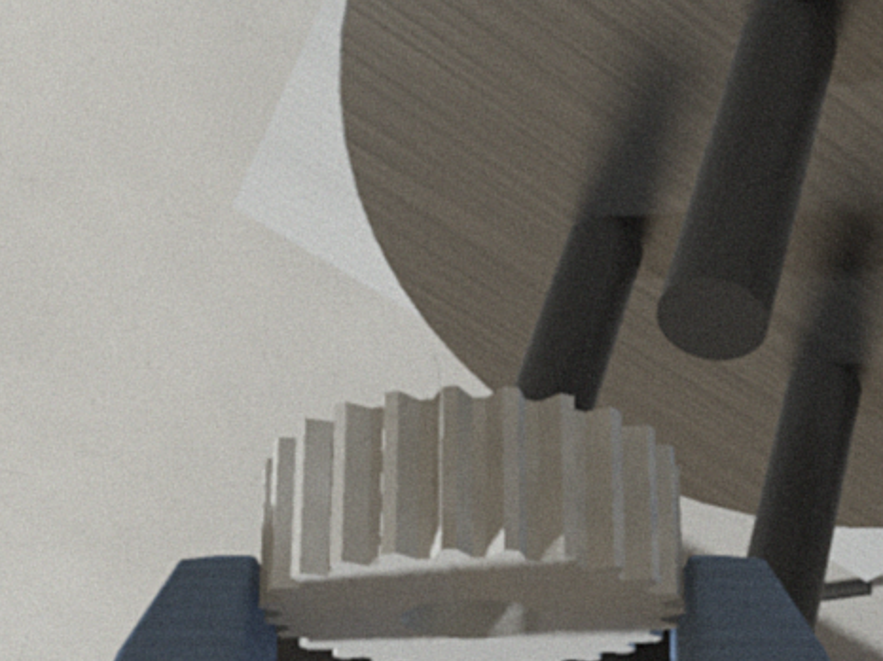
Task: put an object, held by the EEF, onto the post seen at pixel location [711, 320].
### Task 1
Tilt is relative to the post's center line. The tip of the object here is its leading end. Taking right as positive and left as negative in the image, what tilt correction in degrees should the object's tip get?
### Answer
17°
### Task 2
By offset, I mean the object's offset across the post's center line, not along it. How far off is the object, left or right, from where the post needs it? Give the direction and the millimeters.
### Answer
17.8 mm left
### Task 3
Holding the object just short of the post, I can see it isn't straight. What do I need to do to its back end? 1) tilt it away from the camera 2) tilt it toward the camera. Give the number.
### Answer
2
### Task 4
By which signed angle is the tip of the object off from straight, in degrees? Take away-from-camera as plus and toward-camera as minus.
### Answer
-12°
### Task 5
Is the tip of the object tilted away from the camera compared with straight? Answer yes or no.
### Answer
no
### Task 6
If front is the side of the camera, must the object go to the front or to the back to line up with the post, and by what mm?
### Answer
To the back, 8.5 mm.
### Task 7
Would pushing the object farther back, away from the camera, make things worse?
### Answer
No
